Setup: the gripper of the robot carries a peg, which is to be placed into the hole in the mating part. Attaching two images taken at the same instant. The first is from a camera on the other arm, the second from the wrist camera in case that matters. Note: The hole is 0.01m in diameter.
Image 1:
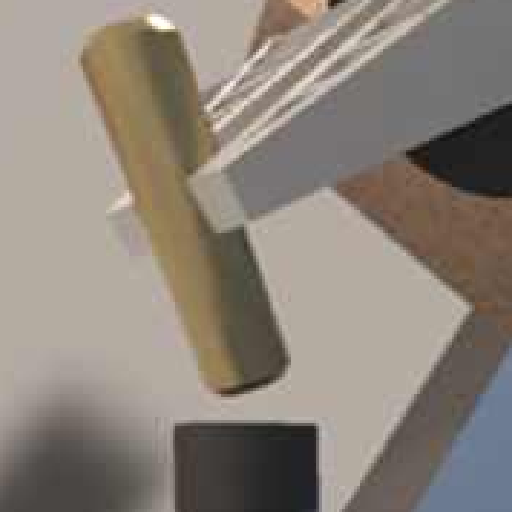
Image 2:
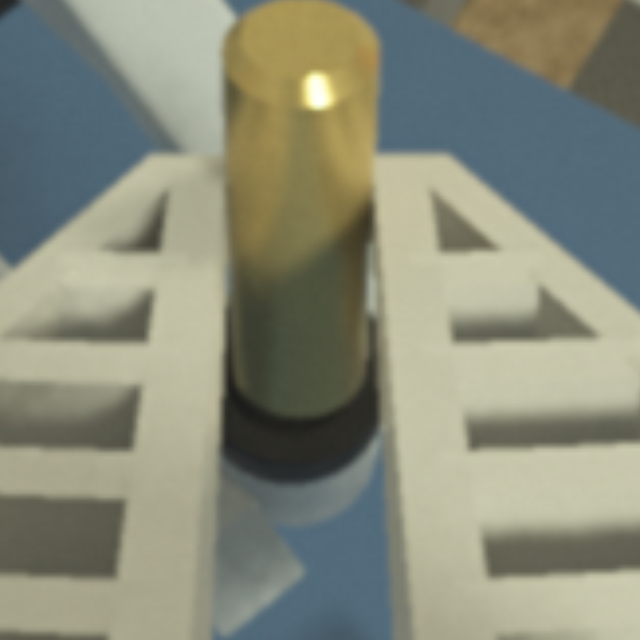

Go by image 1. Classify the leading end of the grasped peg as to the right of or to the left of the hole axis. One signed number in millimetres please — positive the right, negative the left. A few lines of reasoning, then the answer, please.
Leading end at (252, 384), hole at (247, 423)
Gap along the axis ≈ 4.1 mm
Pushed straight in, it lands at (252, 423)
Its miss has a component of 5.1 px to the right
Scale that way ≈ 9.65 px/mm
Offset = 5.1 / 9.65 = 0.5 mm
Final answer: 0.5
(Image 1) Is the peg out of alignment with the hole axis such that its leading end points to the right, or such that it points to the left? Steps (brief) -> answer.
Leading end at (252, 384)
30 mm back along its center line: (140, 74)
If it were straight, that would be at (249, 93)
The difference has a component of 103.9 px to the left
At about 10.62 px/mm, that's 103.9 / 10.62 = 9.8 mm
Its rear end leans asin(9.8 / 30) = 19° that way, so its leading end points to the right
Final answer: right
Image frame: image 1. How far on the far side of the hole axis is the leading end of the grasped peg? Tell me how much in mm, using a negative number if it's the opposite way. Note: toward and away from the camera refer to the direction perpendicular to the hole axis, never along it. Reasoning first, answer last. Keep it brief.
Leading end at (252, 384), hole at (247, 423)
Gap along the axis ≈ 4.1 mm
Pushed straight in, it lands at (252, 423)
Its miss has a component of 0.3 px further from the camera
Scale that way ≈ 0.26 px/mm
Offset = 0.3 / 0.26 = 1.2 mm
Final answer: 1.2
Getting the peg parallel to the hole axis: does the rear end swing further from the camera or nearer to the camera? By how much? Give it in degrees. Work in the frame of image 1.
16° further
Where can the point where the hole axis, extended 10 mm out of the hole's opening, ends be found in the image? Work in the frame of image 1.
(246, 326)
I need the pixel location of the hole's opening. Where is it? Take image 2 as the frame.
(290, 368)
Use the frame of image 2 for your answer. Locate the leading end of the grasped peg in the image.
(299, 373)
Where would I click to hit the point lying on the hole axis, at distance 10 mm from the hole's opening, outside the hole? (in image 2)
(288, 339)
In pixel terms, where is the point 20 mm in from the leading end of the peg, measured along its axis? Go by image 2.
(299, 189)
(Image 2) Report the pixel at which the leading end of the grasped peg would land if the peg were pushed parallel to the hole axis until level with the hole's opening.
(299, 384)
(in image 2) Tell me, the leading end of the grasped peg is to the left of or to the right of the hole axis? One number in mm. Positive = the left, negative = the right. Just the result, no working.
-0.7
